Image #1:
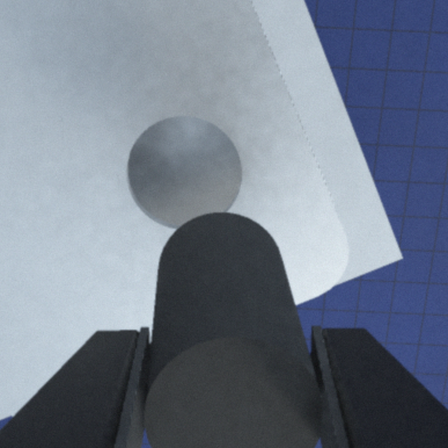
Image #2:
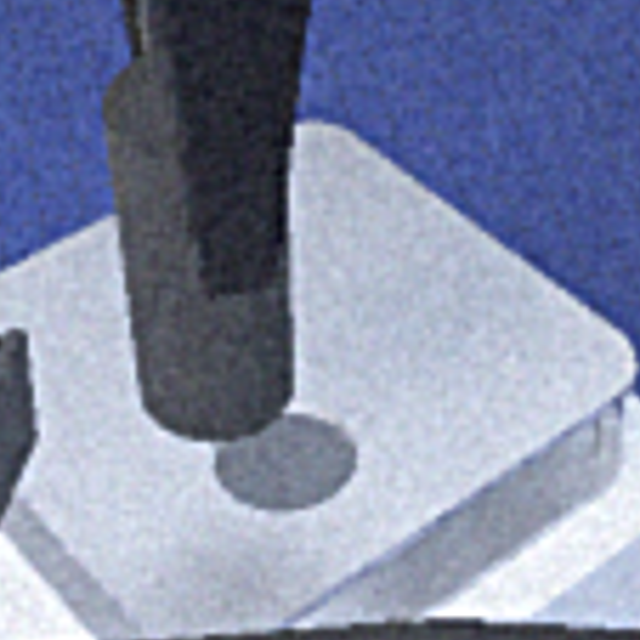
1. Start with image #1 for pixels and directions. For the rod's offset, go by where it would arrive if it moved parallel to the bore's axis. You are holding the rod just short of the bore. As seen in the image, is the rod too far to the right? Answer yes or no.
Yes
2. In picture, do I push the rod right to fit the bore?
No
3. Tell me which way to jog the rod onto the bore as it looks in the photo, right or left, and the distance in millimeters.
Left, 8.6 millimeters
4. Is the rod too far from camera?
Yes
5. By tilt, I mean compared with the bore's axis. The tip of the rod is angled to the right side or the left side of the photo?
It is angled to the left side.
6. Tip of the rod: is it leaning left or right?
Left.
